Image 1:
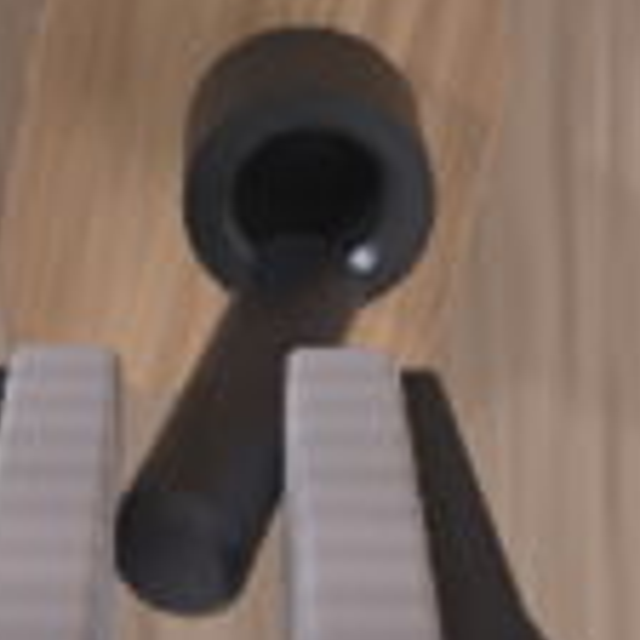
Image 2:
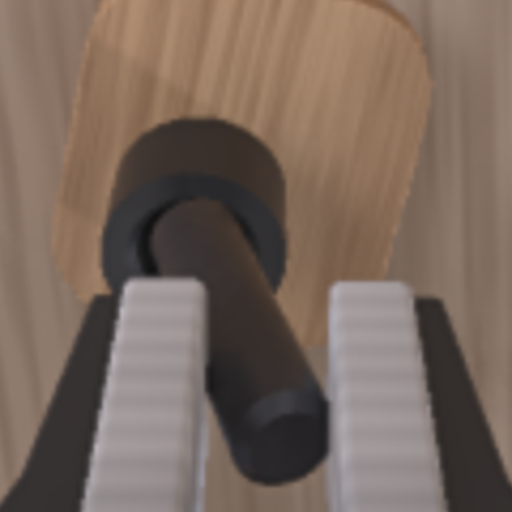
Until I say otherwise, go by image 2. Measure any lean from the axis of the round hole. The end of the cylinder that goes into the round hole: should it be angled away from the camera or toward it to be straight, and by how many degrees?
Toward the camera, 3.0°
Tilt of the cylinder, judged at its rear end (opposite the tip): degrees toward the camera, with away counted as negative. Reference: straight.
3.0°
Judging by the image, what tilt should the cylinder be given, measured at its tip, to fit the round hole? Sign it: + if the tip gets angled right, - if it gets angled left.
15.7°
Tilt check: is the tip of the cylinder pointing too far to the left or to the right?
left
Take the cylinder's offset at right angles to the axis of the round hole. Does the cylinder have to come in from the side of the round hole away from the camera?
No
